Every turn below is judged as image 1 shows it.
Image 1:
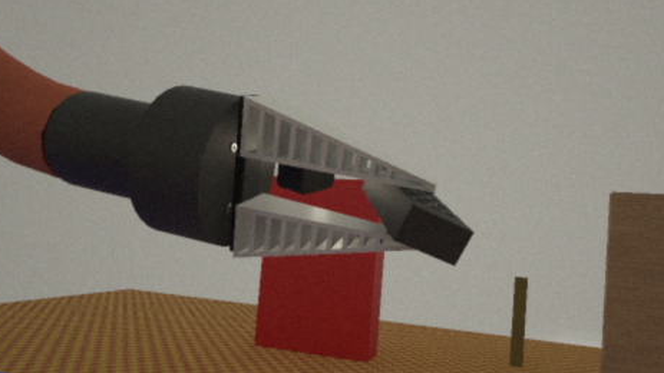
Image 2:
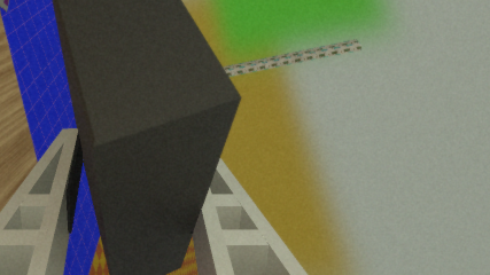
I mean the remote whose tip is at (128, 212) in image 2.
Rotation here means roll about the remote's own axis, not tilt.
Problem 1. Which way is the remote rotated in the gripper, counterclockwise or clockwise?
clockwise

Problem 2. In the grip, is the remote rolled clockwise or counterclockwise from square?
clockwise
